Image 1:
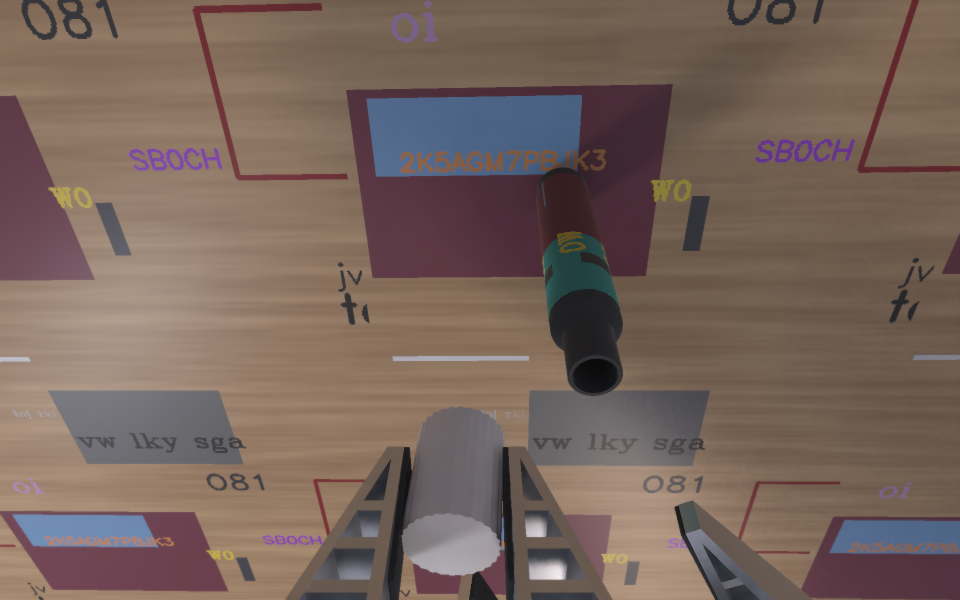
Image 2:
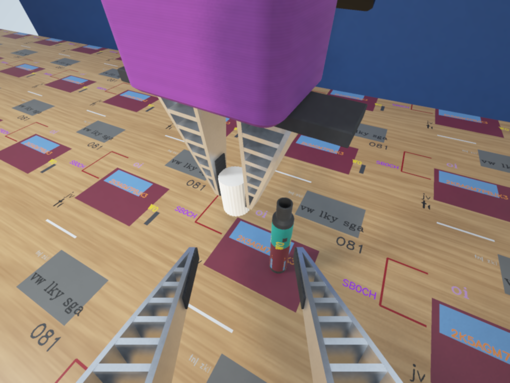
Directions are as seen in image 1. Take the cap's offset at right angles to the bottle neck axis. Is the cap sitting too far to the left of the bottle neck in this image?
Yes
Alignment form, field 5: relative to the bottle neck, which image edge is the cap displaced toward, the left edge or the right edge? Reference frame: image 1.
Left edge
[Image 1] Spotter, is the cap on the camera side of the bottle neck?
No
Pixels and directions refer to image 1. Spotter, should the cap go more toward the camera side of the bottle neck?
Yes
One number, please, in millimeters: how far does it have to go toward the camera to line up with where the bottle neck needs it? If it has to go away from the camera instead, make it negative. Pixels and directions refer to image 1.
+15.0 mm
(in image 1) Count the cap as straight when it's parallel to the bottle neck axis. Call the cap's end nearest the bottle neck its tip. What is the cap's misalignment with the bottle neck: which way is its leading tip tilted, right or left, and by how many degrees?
Right, 2 degrees
